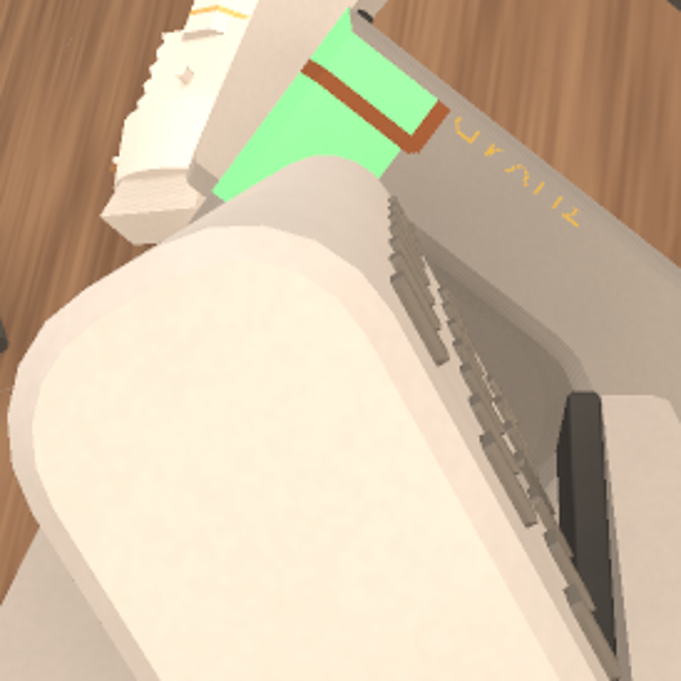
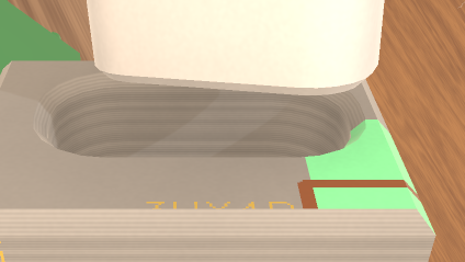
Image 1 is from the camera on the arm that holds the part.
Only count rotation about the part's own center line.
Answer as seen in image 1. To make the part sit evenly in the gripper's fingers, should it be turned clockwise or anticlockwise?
Clockwise
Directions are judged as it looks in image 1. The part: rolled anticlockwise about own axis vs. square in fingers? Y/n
Yes
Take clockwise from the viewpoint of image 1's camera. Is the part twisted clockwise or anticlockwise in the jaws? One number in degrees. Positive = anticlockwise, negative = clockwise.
29
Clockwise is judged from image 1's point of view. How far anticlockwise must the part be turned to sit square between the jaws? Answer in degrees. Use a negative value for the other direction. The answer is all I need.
-29
